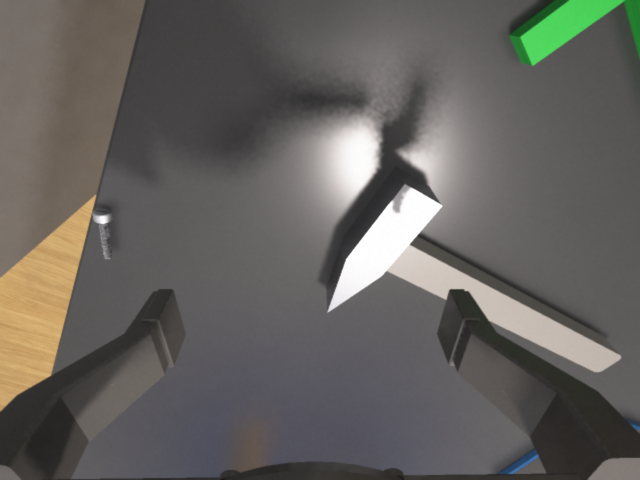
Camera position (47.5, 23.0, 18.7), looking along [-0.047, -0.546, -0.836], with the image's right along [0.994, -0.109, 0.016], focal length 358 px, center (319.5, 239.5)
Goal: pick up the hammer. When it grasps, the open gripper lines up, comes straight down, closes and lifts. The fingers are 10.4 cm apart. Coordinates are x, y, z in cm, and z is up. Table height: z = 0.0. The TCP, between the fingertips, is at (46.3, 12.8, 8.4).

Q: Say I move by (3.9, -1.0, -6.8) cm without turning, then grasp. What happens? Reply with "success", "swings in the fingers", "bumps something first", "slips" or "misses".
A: success
